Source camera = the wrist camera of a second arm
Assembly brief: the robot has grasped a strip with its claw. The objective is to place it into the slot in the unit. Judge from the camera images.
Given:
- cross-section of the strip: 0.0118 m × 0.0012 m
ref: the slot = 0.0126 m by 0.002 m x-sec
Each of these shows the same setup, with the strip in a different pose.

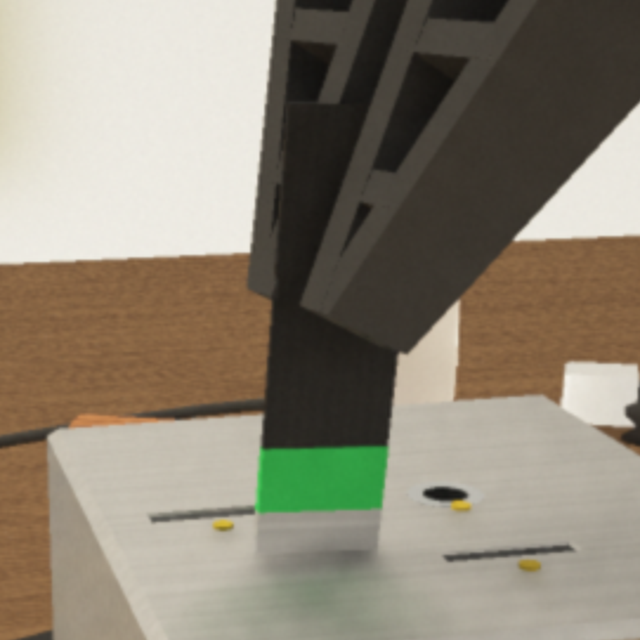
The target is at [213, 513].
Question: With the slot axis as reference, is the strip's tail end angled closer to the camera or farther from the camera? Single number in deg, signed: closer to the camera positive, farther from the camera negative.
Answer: -0.8
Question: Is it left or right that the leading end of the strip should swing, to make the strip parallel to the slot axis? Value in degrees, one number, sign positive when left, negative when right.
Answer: -2.4
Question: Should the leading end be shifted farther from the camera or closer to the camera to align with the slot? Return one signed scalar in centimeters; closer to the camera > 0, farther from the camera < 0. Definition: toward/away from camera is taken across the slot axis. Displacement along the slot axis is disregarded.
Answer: -1.0
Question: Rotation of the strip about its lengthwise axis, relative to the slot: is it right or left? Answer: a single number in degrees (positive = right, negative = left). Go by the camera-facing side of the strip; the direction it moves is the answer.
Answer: -0.5
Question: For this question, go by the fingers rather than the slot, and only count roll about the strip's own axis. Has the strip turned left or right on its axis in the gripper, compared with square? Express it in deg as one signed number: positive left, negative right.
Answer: +21.3
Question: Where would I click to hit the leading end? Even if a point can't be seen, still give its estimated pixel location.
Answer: [314, 549]
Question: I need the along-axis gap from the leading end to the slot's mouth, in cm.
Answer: 0.0

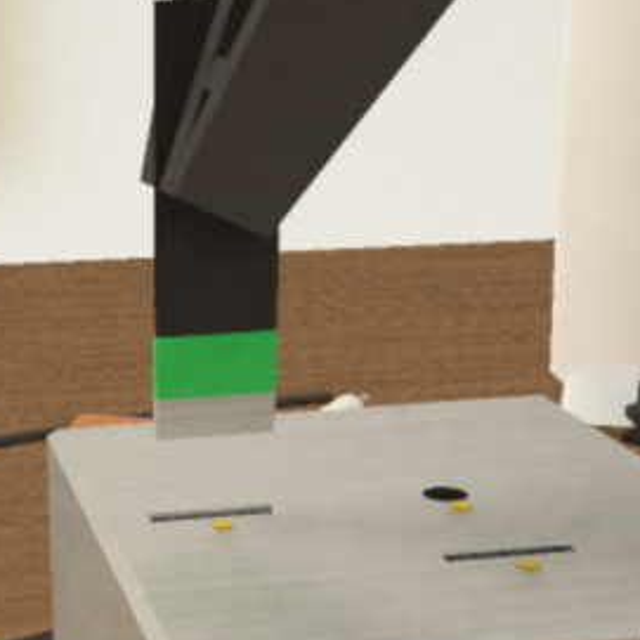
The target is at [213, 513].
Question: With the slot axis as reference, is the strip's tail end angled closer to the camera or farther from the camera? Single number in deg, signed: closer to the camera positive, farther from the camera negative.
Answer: 0.0
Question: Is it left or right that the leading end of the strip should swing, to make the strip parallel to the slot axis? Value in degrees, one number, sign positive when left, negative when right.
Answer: +0.2
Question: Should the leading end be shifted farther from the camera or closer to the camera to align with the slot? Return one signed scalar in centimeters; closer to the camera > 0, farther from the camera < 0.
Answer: 0.0
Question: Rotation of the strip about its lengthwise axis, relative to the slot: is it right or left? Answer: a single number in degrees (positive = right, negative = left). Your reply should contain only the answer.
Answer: 0.0
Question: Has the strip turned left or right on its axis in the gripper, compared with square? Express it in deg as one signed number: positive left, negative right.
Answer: +7.5
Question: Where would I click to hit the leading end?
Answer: [214, 434]
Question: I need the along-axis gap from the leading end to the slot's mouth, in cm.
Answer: 0.8

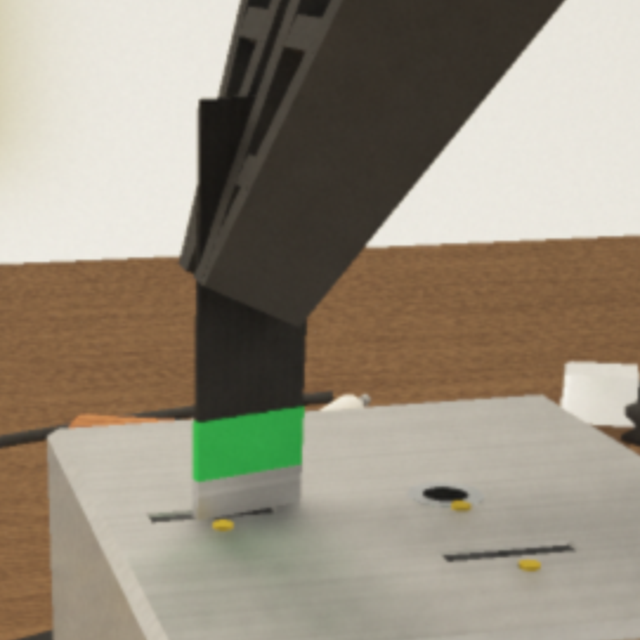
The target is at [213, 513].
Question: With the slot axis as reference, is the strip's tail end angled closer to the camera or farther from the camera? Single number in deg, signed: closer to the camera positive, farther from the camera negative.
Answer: 0.0
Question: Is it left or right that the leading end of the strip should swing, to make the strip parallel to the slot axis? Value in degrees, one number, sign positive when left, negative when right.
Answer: 0.0
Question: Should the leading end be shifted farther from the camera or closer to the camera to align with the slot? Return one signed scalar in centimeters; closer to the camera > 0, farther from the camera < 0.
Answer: +0.1
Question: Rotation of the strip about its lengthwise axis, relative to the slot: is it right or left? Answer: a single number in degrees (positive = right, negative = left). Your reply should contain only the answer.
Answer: +14.5
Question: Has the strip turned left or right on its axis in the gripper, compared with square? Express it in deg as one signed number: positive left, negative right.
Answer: -14.5
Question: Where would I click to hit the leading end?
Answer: [246, 509]
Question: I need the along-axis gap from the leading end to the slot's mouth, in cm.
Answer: 0.0

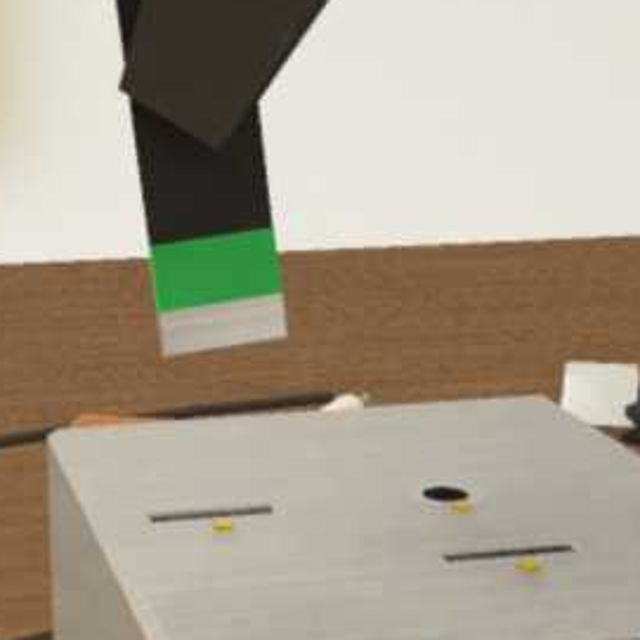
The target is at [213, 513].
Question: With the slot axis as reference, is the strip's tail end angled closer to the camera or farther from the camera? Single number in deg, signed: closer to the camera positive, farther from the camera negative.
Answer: -11.2
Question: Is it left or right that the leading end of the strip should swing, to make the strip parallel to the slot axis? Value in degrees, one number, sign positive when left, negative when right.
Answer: +8.4
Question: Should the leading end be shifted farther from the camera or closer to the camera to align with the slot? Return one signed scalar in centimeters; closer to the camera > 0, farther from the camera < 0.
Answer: -0.2
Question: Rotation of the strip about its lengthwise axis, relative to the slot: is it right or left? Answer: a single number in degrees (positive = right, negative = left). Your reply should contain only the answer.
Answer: +1.3
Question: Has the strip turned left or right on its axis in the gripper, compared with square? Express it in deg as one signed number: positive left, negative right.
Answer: -28.4
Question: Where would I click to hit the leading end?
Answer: [224, 346]
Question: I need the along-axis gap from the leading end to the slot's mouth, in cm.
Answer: 1.8

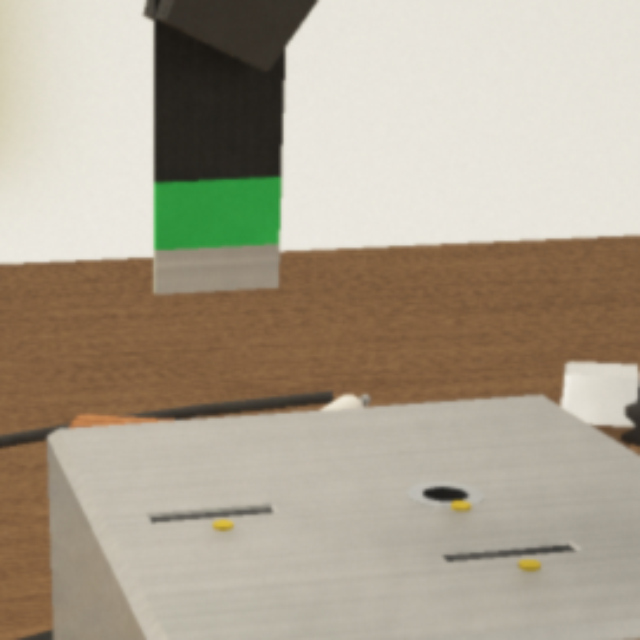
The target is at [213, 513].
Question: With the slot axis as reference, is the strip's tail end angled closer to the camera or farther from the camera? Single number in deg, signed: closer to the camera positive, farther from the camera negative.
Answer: -0.1
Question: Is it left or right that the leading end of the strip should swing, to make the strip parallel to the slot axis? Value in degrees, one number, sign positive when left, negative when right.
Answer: -0.1
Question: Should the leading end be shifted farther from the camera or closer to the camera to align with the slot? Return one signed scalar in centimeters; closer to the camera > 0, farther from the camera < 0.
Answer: 0.0
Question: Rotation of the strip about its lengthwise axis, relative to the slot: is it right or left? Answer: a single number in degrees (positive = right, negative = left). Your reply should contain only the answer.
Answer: 0.0
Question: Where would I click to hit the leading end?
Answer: [215, 289]
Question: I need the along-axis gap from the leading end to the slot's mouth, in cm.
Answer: 2.2

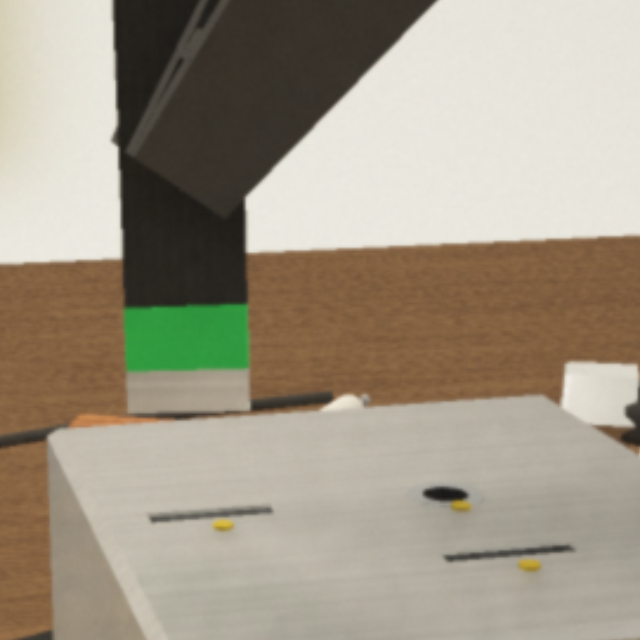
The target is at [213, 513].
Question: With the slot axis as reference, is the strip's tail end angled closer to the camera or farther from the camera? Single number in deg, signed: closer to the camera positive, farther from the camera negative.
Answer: -9.1
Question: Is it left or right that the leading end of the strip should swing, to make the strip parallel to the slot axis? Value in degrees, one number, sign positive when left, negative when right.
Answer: +2.3
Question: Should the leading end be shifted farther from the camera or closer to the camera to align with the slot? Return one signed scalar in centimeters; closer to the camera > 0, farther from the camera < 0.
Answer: -0.1
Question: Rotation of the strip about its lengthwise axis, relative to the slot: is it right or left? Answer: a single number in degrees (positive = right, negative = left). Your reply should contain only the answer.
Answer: -23.0
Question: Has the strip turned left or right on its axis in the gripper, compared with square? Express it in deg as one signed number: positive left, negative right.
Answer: +23.0
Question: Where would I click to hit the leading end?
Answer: [188, 411]
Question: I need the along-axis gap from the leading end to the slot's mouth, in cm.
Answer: 1.1

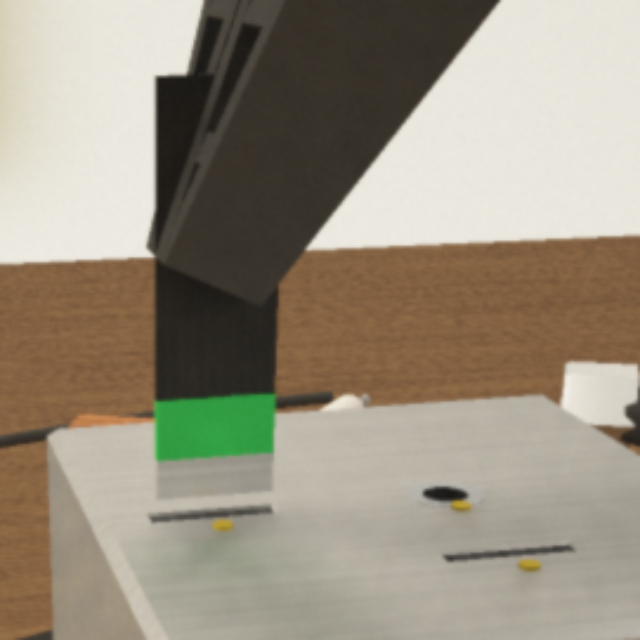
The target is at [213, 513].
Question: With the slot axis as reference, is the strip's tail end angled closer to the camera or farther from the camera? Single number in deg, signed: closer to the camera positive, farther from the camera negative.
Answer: 0.0
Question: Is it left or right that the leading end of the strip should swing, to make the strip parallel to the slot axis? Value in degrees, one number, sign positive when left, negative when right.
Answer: 0.0
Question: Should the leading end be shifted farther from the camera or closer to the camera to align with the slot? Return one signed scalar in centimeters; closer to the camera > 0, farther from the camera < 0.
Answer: 0.0
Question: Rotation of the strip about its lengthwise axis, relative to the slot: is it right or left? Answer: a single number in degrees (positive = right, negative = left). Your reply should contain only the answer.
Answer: 0.0
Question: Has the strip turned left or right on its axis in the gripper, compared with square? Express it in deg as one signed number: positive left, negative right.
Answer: 0.0
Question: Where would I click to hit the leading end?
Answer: [213, 493]
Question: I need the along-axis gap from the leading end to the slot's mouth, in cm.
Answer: 0.2

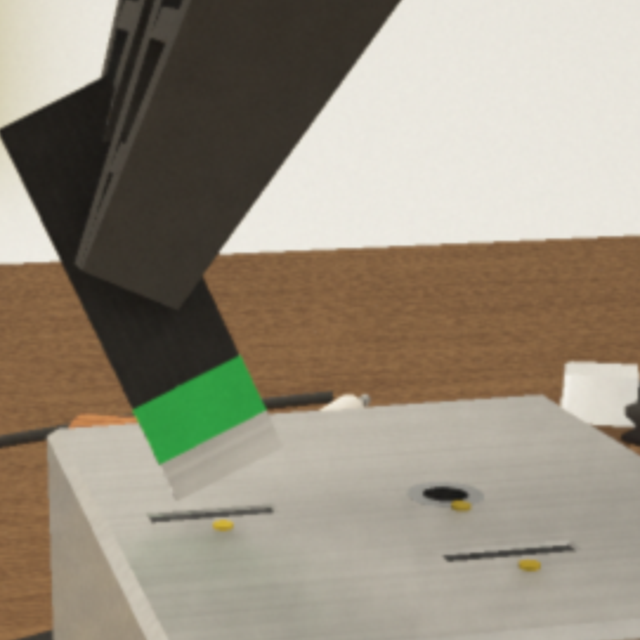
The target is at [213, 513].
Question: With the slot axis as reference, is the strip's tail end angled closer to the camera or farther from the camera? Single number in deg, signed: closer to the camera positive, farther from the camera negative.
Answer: -12.3
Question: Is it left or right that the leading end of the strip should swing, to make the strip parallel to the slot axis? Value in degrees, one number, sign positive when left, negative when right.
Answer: +26.5
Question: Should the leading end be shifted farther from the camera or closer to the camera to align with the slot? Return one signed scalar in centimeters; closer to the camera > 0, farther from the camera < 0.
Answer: 0.0
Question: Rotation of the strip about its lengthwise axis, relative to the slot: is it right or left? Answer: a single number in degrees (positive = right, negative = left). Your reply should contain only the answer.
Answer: 0.0
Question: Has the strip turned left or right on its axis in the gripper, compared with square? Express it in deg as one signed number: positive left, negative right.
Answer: -3.7
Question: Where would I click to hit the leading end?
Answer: [229, 473]
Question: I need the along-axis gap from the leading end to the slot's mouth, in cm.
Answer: 0.4
